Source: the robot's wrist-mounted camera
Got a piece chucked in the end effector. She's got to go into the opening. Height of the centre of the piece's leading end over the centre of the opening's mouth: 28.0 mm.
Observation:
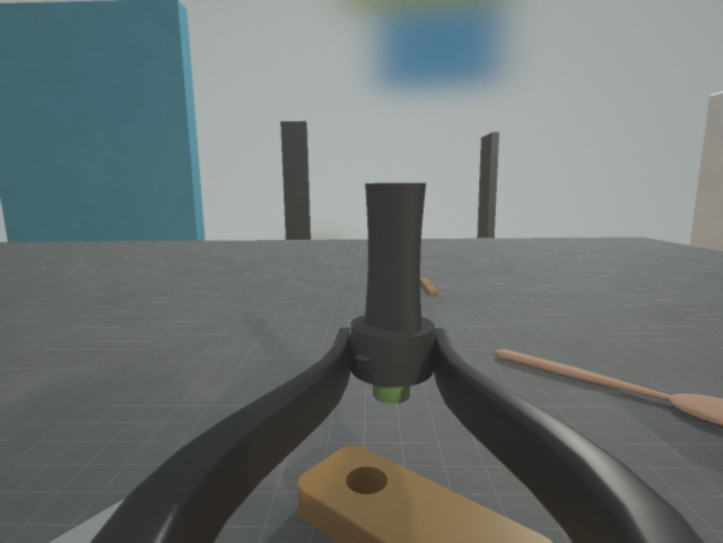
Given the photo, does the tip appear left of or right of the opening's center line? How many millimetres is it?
Right, 7.9 mm
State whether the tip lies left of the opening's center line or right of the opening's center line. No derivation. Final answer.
Right
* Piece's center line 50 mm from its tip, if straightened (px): (391,236)
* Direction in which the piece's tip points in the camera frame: [0.00, 0.98, 0.19]
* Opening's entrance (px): (366,479)
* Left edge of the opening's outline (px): (345,479)
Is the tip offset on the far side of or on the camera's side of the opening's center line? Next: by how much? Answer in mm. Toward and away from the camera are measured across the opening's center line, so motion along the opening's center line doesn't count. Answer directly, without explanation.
Far side, 2.3 mm
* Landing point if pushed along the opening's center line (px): (391,475)
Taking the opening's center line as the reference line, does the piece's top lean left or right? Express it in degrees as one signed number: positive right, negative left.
1
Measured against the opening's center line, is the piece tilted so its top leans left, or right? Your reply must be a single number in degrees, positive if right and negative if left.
1
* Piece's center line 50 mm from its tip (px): (393,236)
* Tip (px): (391,395)
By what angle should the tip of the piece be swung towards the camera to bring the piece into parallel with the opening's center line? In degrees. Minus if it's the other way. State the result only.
0
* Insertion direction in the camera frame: [0.01, 0.98, 0.19]
